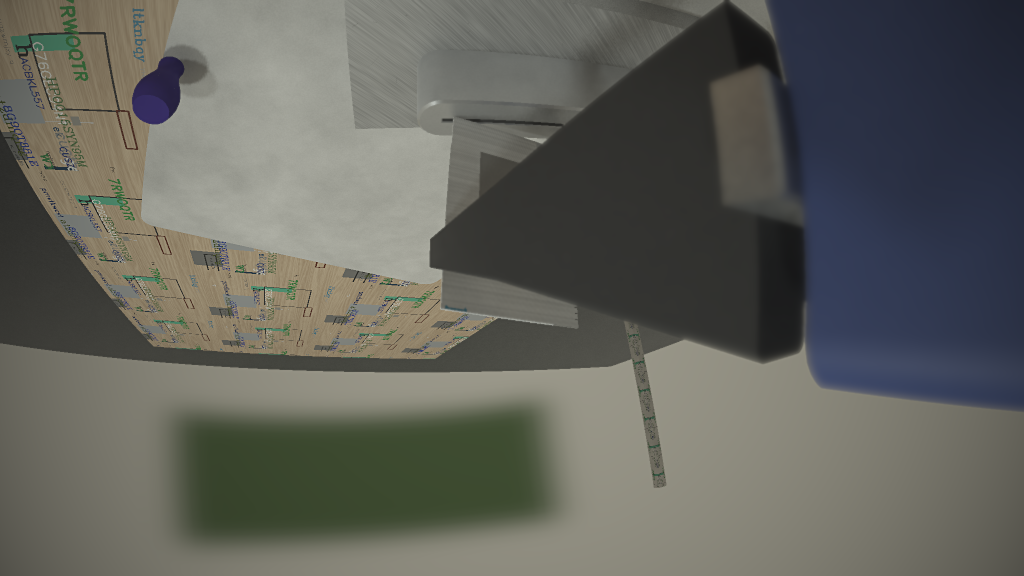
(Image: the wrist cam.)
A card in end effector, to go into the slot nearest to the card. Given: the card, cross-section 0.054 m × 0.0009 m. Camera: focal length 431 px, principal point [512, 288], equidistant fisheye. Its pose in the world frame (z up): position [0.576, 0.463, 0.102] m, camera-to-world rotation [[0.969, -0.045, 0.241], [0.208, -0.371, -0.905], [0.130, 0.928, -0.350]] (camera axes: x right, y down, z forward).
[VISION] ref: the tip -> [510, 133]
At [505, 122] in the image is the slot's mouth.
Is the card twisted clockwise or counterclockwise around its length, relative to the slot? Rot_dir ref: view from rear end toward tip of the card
Clockwise
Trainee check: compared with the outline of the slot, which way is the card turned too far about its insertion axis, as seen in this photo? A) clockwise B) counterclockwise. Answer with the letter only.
A
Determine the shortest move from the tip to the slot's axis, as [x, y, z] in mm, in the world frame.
[-3.0, 3.9, 0.0]
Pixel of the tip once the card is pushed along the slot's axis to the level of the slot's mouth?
[509, 128]
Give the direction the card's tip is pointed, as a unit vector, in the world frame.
[0.12, 0.00, -0.99]
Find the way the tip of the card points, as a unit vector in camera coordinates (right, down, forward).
[-0.02, -0.93, 0.38]
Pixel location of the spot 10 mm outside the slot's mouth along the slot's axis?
[507, 139]
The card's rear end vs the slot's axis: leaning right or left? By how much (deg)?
6.4° left
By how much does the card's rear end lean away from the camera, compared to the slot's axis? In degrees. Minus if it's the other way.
-2.2
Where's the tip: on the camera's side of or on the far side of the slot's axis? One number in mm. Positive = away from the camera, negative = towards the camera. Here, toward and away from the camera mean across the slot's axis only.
5
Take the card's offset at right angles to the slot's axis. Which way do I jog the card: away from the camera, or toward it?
toward
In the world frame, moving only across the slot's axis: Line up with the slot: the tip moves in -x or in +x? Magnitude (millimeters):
3 mm -x
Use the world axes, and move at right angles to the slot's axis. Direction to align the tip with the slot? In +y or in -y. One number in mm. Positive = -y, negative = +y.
-4
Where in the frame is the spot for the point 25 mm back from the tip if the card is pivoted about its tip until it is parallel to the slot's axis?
[518, 178]
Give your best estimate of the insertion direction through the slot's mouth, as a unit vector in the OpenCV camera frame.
[-0.13, -0.93, 0.35]
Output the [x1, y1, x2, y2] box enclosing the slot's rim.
[443, 119, 563, 127]
